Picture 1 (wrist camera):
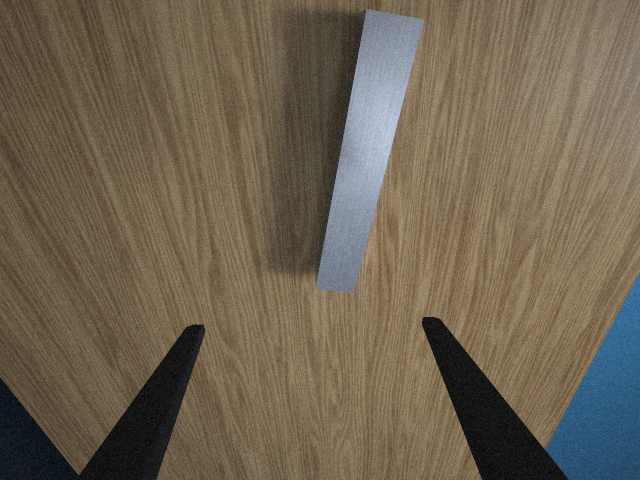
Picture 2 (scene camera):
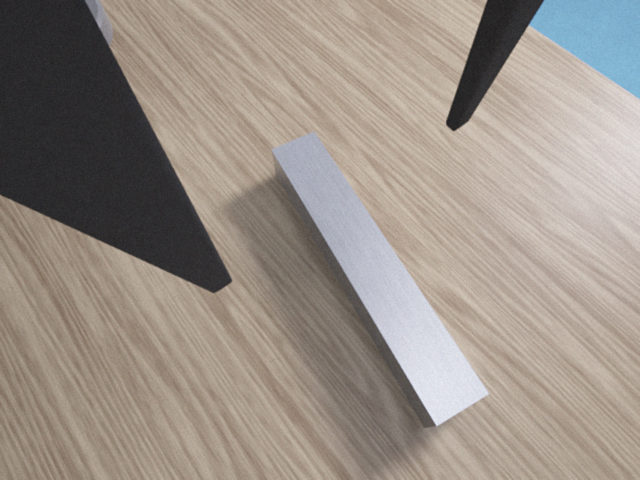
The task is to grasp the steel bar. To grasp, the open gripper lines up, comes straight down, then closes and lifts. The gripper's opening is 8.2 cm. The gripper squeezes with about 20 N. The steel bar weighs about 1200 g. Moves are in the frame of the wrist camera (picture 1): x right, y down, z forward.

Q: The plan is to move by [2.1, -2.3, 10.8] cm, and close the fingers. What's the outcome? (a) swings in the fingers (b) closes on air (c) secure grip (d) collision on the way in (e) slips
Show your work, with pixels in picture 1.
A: Open fingertips: [288, 255] and [405, 251]
Their height above the table: 3.6 cm
Way in: clear.
Between the pads: nothing. They close 0.9 cm short of it.
Answer: b
